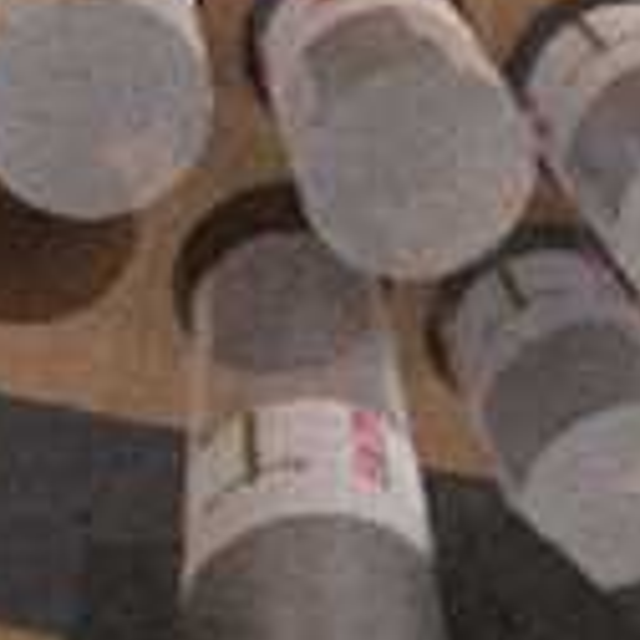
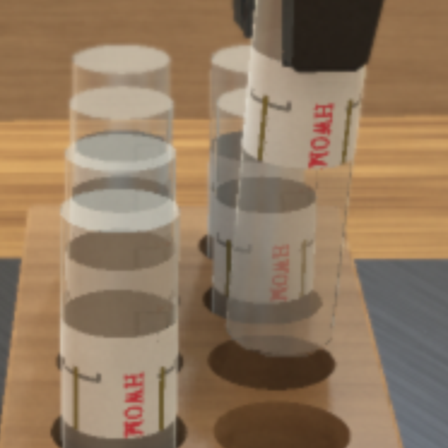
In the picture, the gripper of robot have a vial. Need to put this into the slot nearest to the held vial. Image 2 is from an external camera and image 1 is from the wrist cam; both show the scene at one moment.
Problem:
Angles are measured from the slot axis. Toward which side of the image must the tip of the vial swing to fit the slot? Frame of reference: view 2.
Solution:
Right

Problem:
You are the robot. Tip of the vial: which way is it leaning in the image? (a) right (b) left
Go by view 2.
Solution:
b

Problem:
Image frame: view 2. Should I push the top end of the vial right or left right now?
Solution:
Left

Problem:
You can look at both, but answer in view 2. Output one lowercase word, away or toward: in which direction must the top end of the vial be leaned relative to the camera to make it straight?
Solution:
away

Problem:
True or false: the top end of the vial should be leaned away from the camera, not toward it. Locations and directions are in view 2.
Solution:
True

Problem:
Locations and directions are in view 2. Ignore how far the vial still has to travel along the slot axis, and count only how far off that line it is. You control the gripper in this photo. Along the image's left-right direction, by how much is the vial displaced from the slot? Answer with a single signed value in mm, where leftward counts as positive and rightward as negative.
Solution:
-1.0 mm

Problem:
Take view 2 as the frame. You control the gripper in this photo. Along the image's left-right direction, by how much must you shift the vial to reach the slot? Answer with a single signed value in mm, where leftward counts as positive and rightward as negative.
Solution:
+1.0 mm
